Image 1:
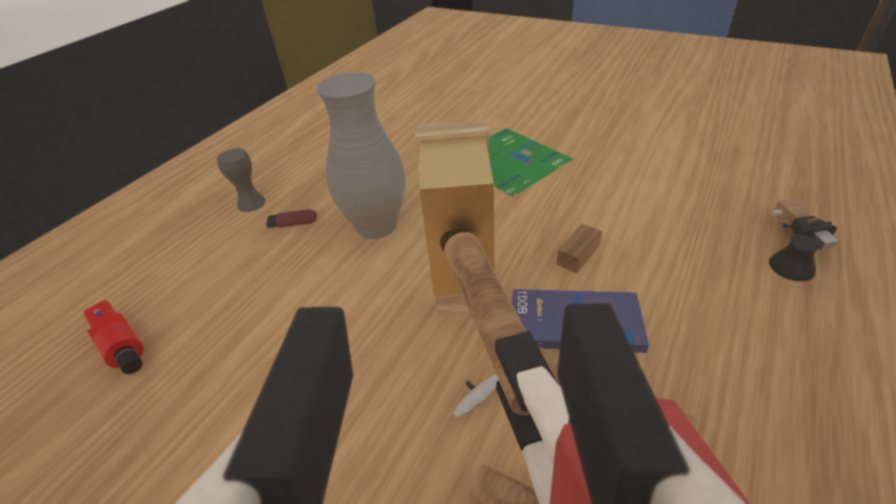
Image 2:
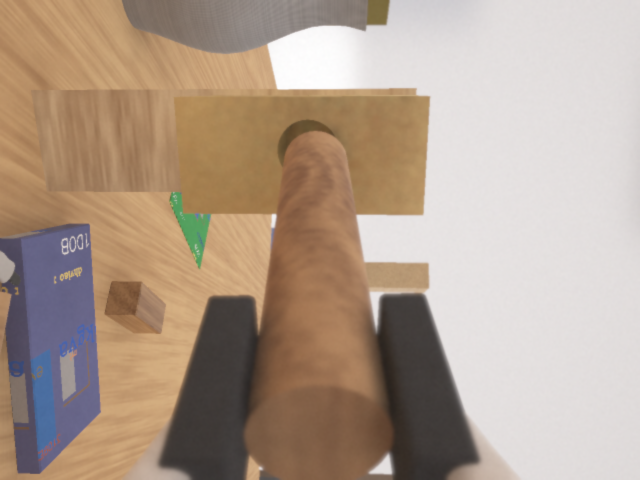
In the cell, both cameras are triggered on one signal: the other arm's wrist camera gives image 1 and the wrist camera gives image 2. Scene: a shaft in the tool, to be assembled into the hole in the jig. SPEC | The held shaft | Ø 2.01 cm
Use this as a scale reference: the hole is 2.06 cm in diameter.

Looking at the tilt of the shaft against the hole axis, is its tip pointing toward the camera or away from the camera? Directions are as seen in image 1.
away
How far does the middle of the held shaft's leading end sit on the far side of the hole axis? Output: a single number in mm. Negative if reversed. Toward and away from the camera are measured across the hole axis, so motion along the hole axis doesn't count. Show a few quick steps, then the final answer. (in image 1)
Tip at (461, 246), hole at (457, 242)
Gap along the axis ≈ 7.5 mm
Pushed straight in, it lands at (460, 238)
Its miss has a component of 3.8 px toward the camera
Scale that way ≈ 1.3 px/mm
Offset = 3.8 / 1.3 = 2.9 mm
So: -2.9
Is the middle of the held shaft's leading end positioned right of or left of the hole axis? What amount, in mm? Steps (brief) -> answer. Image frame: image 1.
Tip at (461, 246), hole at (457, 242)
Gap along the axis ≈ 7.5 mm
Pushed straight in, it lands at (460, 238)
Its miss has a component of 4.3 px right
Scale that way ≈ 1.72 px/mm
Offset = 4.3 / 1.72 = 2.5 mm
So: right, 2.5 mm
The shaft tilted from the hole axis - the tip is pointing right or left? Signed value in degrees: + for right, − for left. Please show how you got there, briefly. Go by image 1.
Tip at (461, 246)
50 mm back along its center line: (490, 306)
If it were straight, that would be at (467, 314)
The difference has a component of 22.7 px right
At about 2.04 px/mm, that's 22.7 / 2.04 = 11.1 mm
Its rear end leans asin(11.1 / 50) = 13° that way, so its tip points left
So: -13
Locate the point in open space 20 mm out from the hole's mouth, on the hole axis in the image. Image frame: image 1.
(458, 266)
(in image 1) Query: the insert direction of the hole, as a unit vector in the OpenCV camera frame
[-0.05, -0.66, 0.75]
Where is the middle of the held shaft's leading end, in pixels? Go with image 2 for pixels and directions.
(315, 161)
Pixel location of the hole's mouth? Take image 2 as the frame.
(308, 151)
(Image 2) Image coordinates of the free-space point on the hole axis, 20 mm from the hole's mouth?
(303, 158)
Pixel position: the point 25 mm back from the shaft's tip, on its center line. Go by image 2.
(316, 193)
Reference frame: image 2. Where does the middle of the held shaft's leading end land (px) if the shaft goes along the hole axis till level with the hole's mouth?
(316, 158)
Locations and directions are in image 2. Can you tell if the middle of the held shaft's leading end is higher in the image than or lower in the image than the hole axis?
lower
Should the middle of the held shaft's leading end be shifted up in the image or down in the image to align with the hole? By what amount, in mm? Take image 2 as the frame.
up, 2.5 mm
